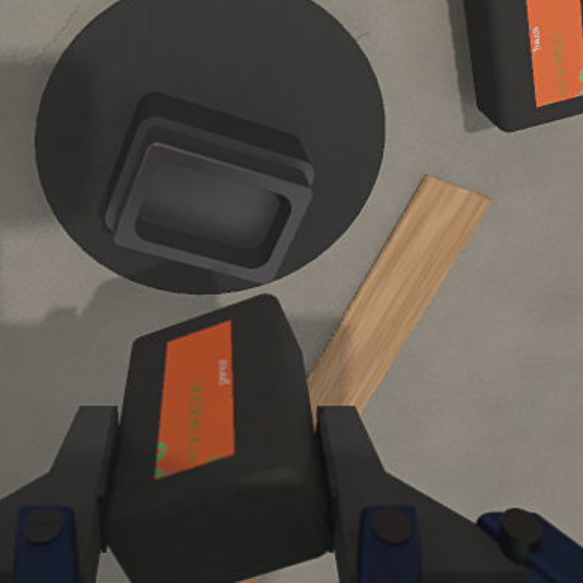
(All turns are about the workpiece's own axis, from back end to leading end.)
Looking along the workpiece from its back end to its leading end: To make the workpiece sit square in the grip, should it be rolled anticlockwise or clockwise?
Clockwise
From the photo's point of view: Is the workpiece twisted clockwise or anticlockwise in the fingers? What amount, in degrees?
23° anticlockwise
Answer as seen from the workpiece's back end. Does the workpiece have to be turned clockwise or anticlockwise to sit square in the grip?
Clockwise
